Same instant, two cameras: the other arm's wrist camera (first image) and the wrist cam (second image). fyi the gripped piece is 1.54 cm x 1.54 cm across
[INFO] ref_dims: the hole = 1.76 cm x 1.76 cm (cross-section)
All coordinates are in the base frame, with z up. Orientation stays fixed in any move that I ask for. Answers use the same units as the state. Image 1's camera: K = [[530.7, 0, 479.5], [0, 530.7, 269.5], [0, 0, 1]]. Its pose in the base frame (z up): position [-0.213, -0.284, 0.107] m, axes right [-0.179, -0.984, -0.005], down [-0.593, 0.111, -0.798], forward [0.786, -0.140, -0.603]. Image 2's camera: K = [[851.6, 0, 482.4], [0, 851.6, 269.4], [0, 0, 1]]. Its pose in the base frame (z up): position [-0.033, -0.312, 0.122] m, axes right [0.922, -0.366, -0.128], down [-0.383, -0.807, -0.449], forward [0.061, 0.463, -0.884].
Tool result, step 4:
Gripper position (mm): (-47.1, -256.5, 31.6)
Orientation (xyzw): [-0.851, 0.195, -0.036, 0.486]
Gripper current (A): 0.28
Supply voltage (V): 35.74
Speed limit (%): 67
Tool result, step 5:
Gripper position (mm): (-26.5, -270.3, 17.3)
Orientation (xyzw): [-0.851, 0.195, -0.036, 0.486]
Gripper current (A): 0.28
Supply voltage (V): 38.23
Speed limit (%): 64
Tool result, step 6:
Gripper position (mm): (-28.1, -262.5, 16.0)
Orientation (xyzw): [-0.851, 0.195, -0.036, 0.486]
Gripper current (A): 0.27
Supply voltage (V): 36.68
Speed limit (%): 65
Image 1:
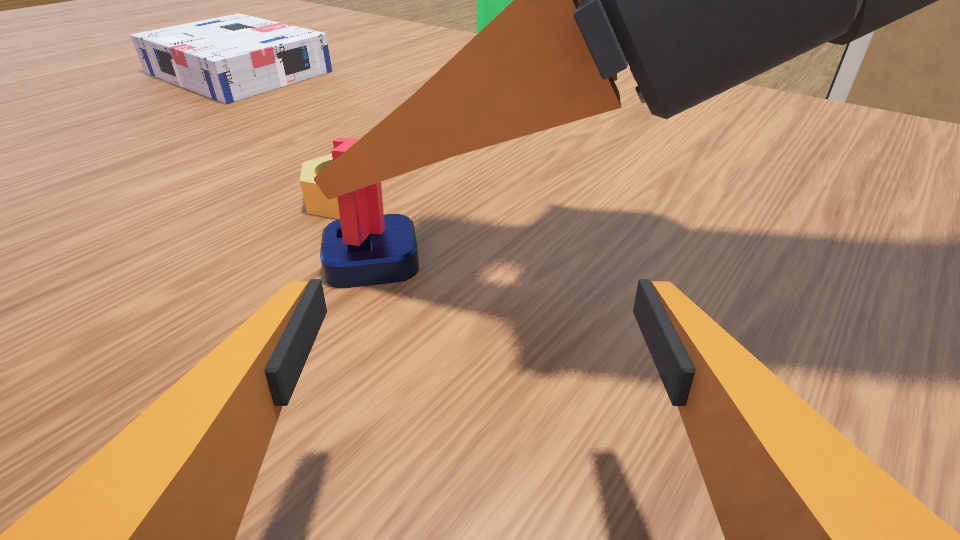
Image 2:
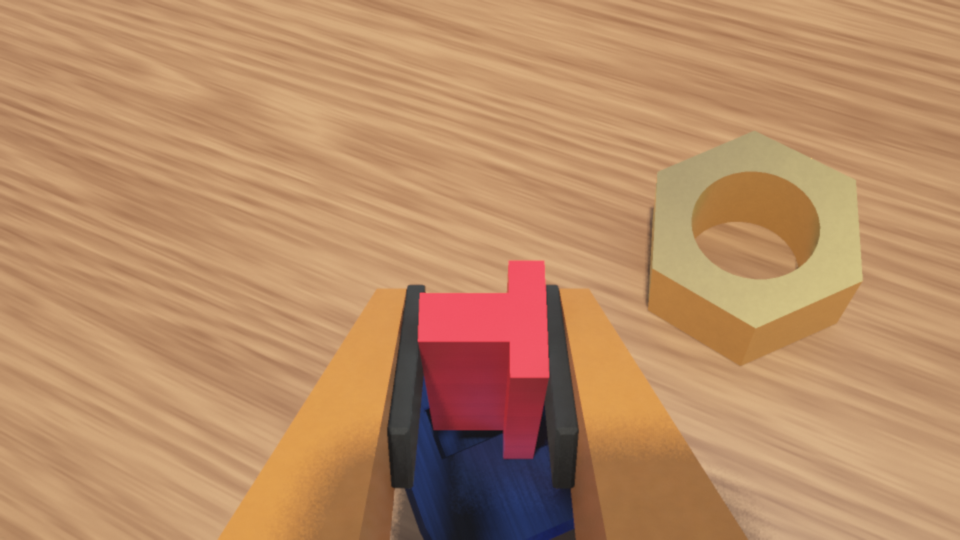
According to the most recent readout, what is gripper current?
0.27 A
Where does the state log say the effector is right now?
(-28.1, -262.5, 16.0)
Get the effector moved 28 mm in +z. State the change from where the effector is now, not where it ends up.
(0.0, 0.0, 28.0)
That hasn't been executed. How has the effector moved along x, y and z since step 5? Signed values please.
(-1.6, 7.8, -1.3)
